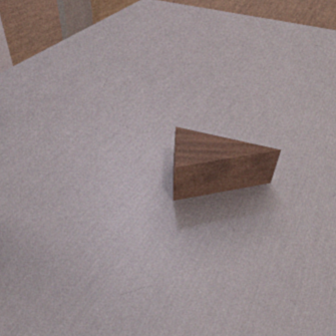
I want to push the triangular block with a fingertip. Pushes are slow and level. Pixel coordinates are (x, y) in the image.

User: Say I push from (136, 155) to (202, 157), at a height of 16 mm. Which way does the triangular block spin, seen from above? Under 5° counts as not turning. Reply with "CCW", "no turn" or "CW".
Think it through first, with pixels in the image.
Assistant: In the image, it goes mostly right.
The center of mass is at (207, 164). Projected to the push's height, it's at (208, 158).
The push's line passes through the center of mass.
Pushing right, through the center of mass, slides it with almost no turn.
Answer: no turn
